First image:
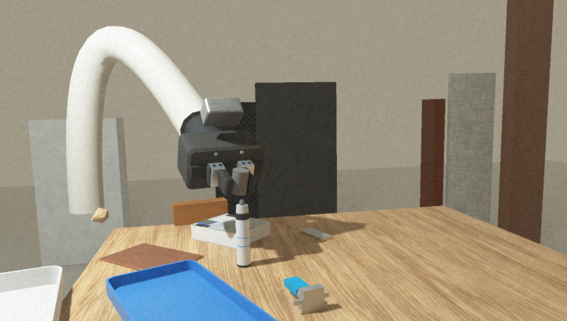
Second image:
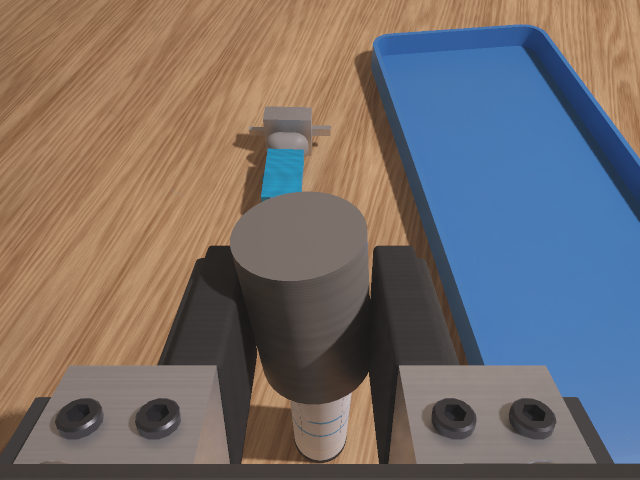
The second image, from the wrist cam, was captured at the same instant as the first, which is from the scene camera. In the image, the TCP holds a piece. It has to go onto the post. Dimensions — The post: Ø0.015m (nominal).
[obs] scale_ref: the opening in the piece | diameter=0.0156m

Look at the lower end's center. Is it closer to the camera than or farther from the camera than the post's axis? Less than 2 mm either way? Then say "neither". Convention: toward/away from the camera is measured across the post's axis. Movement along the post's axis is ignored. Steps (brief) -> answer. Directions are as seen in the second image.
The second image: lower end at x=317, y=356, post at x=320, y=307
The first image: lower end at x=238, y=192, post at x=241, y=199
Let g be the gap along the axis, d the offset away from the second image's camera, and s the offset to the right in the second image
s ≈ -0.7 mm
In the second image it looks -8.5 mm out along the axis: 0.51 g + 0.86 d + 0.01 s = -8.5
In the first image it looks 8.8 mm out along the axis: 0.98 g - 0.2 d - 0.07 s = 8.8
Solving: g = 6.2 mm, d = -13.5 mm
So: closer
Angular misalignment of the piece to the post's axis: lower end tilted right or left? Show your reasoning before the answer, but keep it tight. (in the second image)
Lower end at x=317, y=356
20 mm back along its center line: x=304, y=276
If it were straight, that would be at x=316, y=296
The difference has a component of 11.9 px left
At about 6.71 px/mm, that's 11.9 / 6.71 = 1.8 mm
Its tail end leans asin(1.8 / 20) = 5° that way, so its lower end points right
So: right
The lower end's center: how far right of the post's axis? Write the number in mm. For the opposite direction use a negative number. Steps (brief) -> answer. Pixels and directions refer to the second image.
Lower end at x=317, y=356, post at x=320, y=307
Gap along the axis ≈ 6.2 mm
Pushed straight on, it lands at x=317, y=371
Its miss has a component of 3.7 px left
Scale that way ≈ 5.16 px/mm
Offset = 3.7 / 5.16 = 0.7 mm
So: -0.7
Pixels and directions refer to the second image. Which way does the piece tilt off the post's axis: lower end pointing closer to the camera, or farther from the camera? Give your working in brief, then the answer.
Lower end at x=317, y=356
20 mm back along its center line: x=304, y=276
If it were straight, that would be at x=316, y=296
The difference has a component of 21.5 px farther from the camera
At about 5.64 px/mm, that's 21.5 / 5.64 = 3.8 mm
Its tail end leans asin(3.8 / 20) = 11° that way, so its lower end points closer to the camera
So: closer
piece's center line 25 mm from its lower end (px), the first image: x=240, y=173
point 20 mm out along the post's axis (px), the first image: x=241, y=183
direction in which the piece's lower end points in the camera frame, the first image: [-0.14, 0.96, 0.25]
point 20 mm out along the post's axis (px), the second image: x=321, y=247
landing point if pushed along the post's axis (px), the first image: x=238, y=197
